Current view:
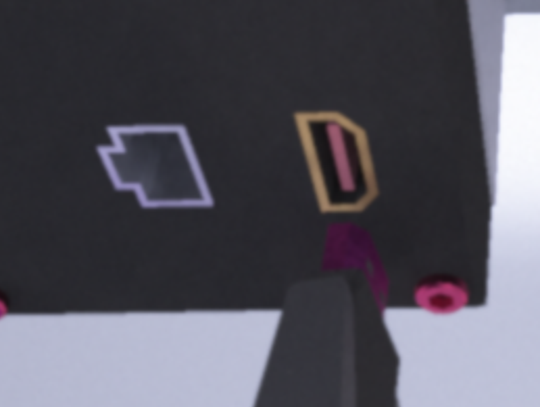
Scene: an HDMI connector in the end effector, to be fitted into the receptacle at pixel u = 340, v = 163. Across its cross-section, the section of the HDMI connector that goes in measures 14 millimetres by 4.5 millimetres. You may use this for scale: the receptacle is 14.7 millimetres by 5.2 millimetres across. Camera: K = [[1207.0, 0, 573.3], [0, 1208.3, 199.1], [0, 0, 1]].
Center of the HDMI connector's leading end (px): (362, 257)
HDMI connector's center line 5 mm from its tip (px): (357, 289)
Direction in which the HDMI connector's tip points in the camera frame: [0.00, -0.75, 0.66]
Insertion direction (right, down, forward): [0.00, -0.75, 0.66]
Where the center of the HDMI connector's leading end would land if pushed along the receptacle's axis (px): (365, 235)
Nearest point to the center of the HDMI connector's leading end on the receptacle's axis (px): (336, 185)
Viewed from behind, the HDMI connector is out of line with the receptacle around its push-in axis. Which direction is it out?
Counterclockwise
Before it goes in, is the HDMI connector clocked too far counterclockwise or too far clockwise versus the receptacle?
counterclockwise
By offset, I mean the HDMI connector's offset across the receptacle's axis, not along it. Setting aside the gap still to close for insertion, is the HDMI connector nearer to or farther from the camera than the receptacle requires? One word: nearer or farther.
farther
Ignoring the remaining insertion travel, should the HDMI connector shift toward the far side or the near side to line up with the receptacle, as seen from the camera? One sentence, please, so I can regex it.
It should shift toward the near side.
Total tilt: 0°
